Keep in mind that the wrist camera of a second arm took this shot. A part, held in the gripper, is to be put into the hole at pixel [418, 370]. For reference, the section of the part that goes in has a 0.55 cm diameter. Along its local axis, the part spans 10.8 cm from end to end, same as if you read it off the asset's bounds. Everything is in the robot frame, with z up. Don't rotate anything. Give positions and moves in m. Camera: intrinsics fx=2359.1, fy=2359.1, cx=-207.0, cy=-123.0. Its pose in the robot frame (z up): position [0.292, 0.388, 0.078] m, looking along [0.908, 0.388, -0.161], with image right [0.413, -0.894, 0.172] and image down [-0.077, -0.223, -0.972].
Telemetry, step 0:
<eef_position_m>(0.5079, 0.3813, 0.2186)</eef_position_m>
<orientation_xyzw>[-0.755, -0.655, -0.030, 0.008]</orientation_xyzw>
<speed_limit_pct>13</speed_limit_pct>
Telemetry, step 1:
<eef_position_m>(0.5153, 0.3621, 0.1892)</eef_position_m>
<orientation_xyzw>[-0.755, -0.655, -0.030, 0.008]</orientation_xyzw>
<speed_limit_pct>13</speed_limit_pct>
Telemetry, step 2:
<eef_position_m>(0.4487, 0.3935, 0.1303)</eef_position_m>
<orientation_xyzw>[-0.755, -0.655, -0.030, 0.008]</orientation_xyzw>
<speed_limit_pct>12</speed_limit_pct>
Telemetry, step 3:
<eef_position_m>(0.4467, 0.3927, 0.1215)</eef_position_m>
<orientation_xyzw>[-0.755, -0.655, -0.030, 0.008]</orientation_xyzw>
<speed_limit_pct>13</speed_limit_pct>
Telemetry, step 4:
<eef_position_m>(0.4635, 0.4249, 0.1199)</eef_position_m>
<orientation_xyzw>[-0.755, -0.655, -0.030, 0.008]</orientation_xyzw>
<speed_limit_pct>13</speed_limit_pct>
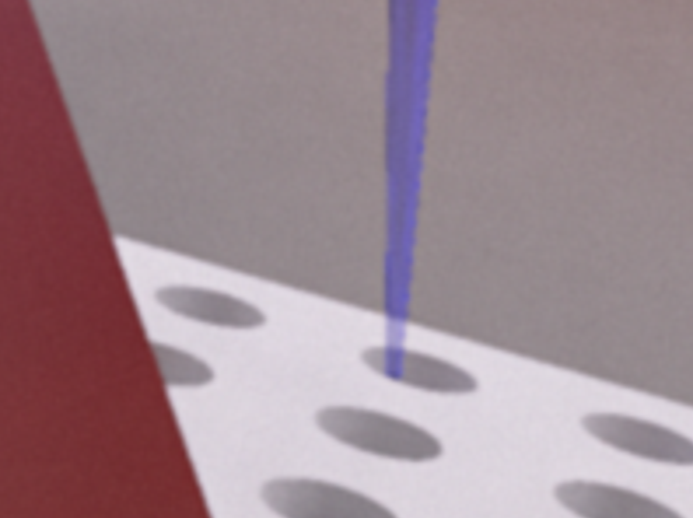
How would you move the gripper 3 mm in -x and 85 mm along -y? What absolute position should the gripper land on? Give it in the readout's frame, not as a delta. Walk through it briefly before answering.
Now at (0.4635, 0.4249, 0.1199)
Move by (-0.0030, -0.0850, 0.0000)
x: 0.4635 - 0.0030 = 0.4605
y: 0.4249 - 0.0850 = 0.3399
z: 0.1199 + 0.0000 = 0.1199
=> (0.4605, 0.3399, 0.1199)
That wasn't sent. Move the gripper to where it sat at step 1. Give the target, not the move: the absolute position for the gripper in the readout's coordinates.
(0.5153, 0.3621, 0.1892)
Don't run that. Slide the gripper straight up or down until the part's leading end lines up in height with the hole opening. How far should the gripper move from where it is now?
(0.0000, 0.0000, -0.0018)
